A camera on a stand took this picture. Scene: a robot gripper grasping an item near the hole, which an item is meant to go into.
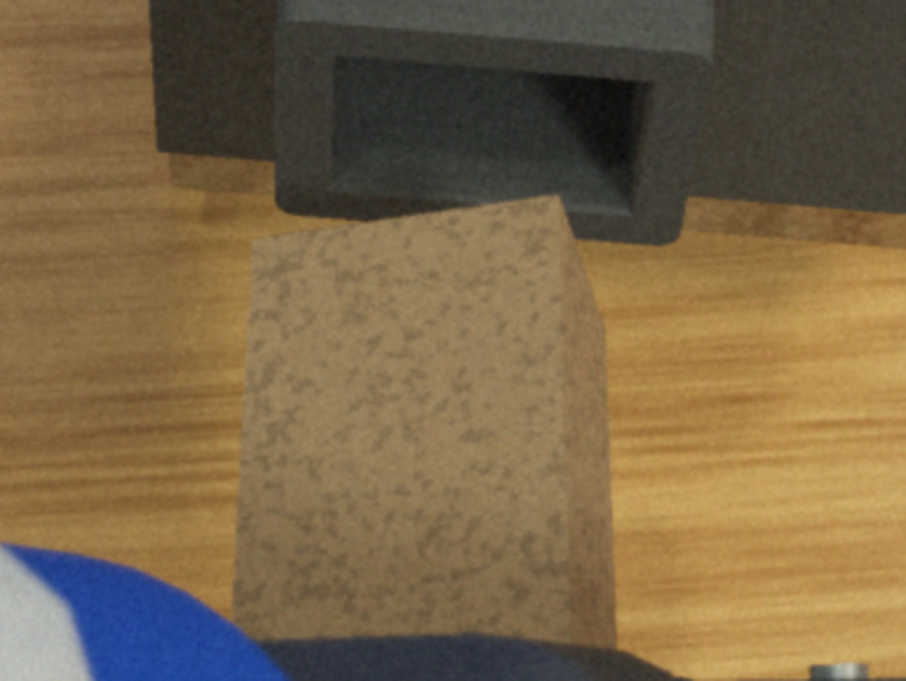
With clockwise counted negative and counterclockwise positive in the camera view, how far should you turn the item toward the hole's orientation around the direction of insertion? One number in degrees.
-16°
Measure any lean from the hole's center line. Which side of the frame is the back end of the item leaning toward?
Right
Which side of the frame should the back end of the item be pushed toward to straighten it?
Left
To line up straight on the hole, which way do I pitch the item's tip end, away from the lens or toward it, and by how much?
Toward the lens, 5°
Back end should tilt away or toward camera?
away
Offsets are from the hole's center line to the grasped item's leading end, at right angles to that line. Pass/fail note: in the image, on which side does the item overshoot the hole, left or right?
Left
